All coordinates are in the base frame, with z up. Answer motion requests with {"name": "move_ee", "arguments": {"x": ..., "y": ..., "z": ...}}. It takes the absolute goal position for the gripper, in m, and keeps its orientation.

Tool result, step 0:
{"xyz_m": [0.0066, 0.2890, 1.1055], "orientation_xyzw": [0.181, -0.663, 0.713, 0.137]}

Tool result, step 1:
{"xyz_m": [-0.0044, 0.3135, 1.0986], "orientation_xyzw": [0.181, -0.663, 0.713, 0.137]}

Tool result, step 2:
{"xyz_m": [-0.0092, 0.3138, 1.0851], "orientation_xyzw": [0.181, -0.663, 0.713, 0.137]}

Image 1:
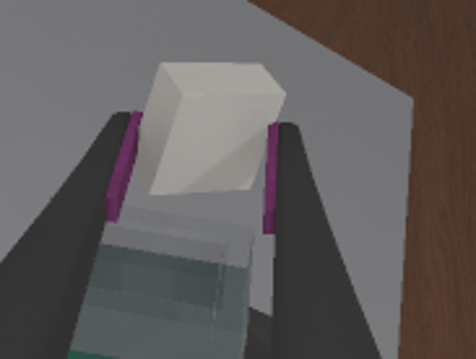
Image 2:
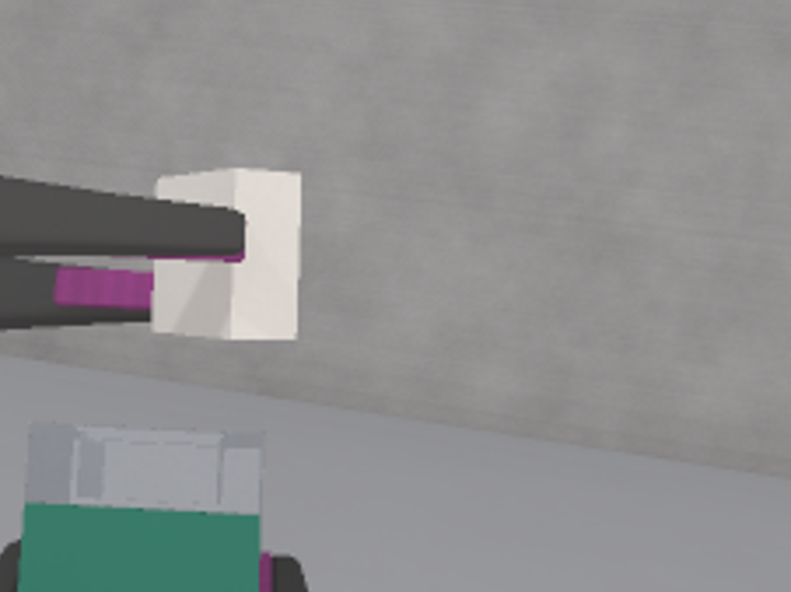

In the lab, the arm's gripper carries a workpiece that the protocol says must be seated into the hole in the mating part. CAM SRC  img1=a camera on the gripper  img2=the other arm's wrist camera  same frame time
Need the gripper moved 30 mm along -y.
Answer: {"name": "move_ee", "arguments": {"x": -0.0092, "y": 0.2838, "z": 1.0851}}
